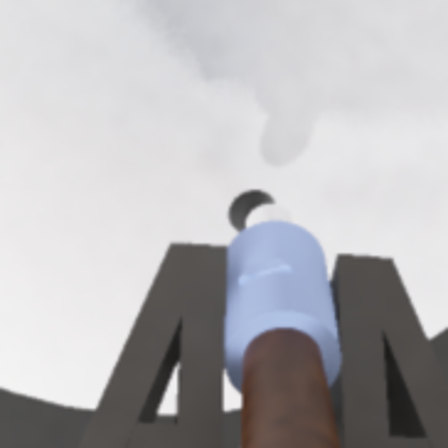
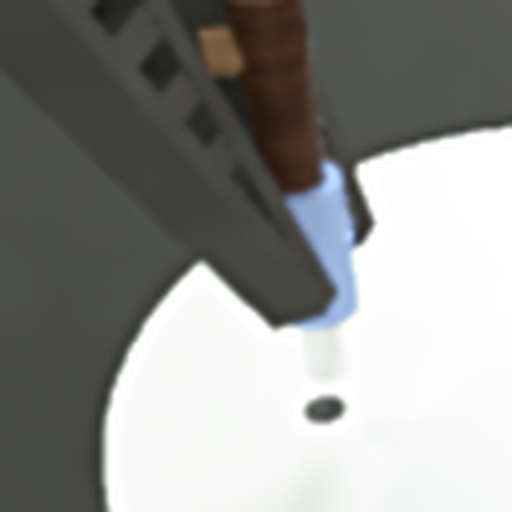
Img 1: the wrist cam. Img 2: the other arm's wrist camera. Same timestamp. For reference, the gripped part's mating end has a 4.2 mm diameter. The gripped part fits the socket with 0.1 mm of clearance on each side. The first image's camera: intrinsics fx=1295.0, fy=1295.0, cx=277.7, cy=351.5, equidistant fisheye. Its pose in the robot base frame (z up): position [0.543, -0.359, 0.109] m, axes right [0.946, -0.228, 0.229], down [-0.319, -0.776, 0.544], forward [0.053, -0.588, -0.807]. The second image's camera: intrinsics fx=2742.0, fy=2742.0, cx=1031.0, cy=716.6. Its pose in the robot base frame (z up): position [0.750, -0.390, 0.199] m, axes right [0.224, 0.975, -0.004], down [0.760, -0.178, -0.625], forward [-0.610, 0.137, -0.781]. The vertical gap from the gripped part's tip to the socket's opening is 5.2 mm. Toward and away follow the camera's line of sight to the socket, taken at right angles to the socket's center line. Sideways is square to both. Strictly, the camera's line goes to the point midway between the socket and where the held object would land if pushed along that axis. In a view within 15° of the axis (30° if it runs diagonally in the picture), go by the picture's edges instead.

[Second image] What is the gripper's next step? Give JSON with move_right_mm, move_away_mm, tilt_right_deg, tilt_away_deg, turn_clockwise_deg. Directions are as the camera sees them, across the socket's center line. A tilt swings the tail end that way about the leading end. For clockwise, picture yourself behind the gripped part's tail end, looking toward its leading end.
{"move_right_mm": -1.3, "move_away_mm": 0.9, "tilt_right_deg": -5, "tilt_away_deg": -10, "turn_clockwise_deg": 0}
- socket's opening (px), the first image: (252, 212)
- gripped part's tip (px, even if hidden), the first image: (270, 223)
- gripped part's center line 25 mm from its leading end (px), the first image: (285, 396)
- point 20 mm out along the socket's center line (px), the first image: (310, 335)
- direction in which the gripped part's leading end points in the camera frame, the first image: [-0.04, -0.54, 0.84]
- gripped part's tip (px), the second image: (329, 373)
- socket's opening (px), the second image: (325, 409)
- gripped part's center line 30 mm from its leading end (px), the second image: (278, 87)
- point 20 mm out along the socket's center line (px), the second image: (280, 253)
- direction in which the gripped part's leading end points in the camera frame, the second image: [-0.02, 0.76, 0.65]
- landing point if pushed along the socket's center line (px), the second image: (340, 412)
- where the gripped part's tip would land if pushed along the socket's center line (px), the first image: (257, 195)
